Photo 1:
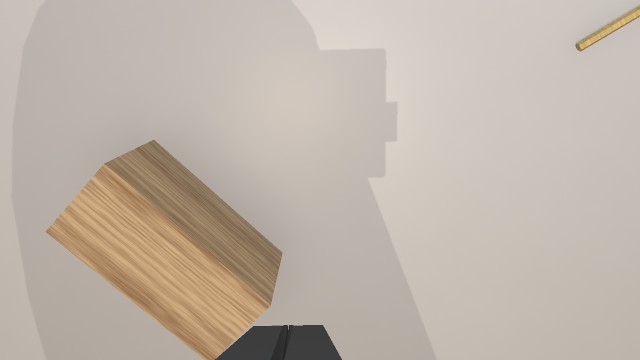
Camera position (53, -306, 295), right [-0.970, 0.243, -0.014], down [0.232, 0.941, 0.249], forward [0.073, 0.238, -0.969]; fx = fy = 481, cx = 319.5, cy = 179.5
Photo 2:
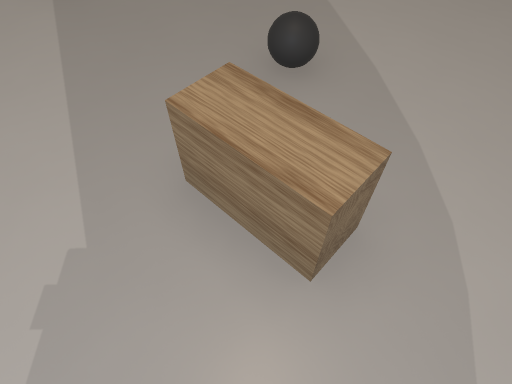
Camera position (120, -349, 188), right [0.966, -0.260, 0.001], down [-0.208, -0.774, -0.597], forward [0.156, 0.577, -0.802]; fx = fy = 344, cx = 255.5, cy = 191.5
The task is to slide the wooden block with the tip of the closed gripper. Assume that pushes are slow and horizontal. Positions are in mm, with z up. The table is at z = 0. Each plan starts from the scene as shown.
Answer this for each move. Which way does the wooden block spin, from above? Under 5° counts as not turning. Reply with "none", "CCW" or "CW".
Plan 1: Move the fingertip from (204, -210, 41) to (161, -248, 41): CW
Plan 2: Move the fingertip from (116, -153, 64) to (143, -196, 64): none
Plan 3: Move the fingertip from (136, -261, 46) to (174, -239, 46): CCW
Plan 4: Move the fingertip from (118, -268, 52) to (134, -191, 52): CW
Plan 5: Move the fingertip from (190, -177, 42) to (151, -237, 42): CCW
